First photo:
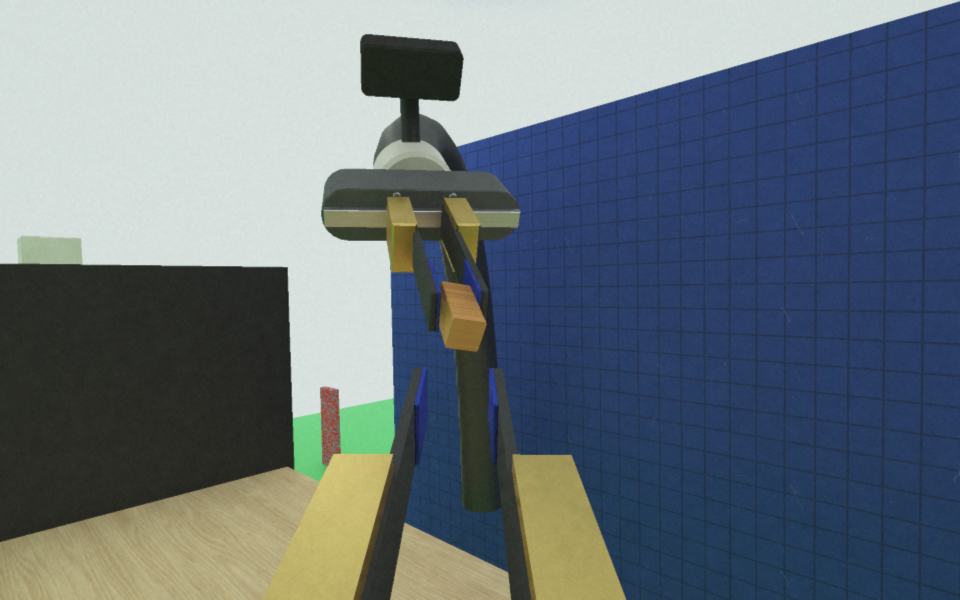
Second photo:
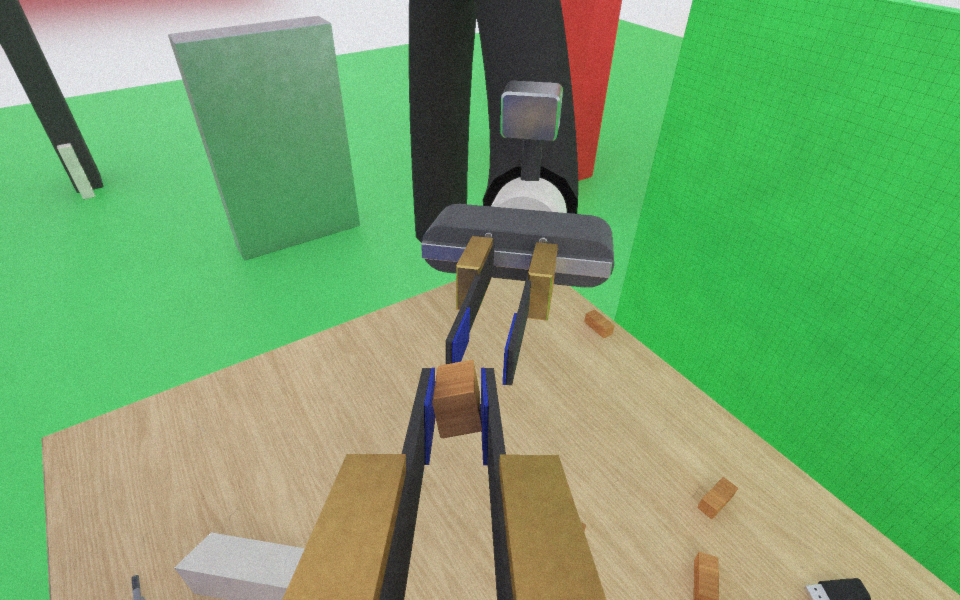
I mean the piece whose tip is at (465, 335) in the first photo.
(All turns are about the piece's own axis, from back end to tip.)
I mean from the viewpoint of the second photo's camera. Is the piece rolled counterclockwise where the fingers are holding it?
Yes
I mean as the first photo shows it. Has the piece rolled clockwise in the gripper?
Yes
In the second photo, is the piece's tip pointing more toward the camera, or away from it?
Away
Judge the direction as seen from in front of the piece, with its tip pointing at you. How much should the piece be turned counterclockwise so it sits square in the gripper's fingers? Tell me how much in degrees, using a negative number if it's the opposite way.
11
